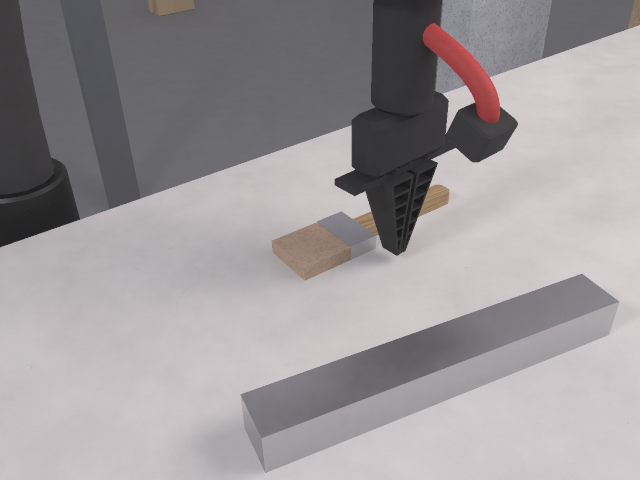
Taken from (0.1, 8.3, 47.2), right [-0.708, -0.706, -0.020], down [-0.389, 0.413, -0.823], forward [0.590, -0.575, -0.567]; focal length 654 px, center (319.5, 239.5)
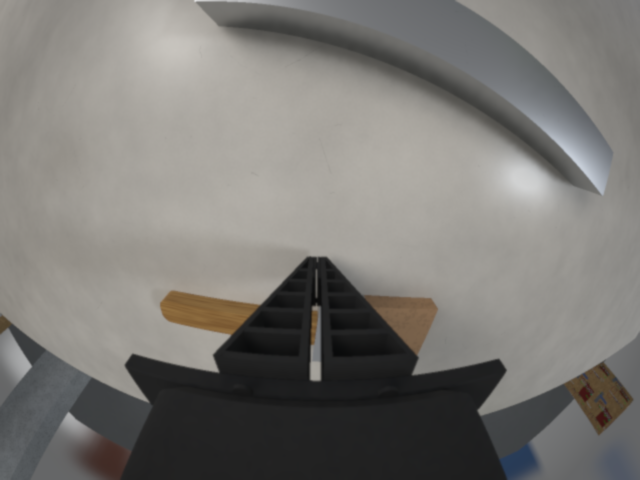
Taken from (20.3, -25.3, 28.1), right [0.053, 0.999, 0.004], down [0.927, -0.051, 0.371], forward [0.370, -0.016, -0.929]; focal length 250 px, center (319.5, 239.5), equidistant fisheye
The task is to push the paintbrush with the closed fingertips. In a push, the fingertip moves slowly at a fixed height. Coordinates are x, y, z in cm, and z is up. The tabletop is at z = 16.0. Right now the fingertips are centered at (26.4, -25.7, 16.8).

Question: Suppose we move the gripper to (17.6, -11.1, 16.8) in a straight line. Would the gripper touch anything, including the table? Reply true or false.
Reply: true
